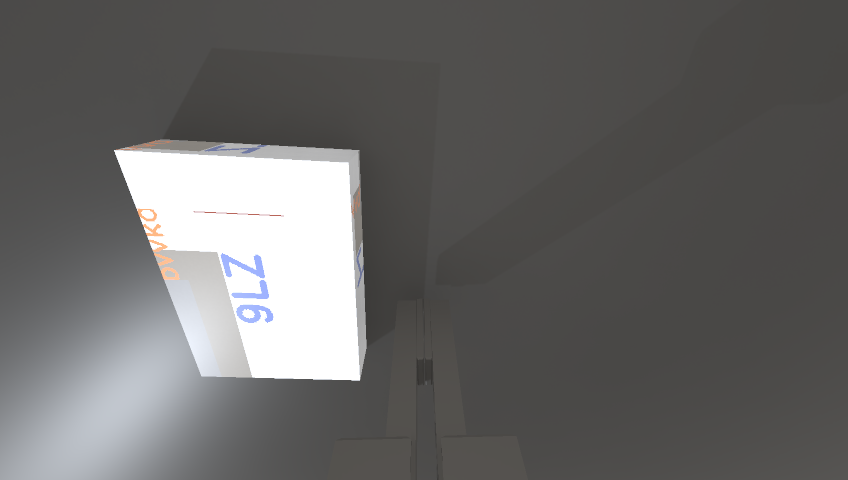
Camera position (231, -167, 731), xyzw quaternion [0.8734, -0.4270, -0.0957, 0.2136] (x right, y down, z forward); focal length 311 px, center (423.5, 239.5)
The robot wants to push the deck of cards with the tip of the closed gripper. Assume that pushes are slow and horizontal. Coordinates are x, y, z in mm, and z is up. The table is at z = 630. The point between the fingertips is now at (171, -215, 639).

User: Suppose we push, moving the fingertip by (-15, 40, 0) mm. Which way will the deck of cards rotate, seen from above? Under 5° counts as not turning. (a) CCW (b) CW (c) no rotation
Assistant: c

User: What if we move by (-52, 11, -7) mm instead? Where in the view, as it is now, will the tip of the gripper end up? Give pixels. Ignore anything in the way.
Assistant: (331, 362)

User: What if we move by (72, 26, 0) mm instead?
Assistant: (512, 99)

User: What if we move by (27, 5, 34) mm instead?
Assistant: (477, 323)
